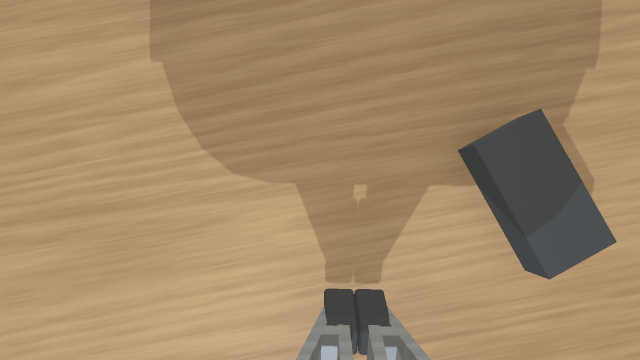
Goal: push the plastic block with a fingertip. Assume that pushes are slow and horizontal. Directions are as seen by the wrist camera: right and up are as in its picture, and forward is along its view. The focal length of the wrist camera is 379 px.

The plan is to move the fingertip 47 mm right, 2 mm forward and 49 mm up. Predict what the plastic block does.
It slides, and turns clockwise by about 50° (seen from above).

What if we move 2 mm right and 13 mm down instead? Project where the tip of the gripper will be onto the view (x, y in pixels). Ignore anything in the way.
(359, 347)

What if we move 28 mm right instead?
(454, 299)

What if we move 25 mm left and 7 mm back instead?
(260, 307)

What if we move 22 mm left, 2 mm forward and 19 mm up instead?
(275, 231)
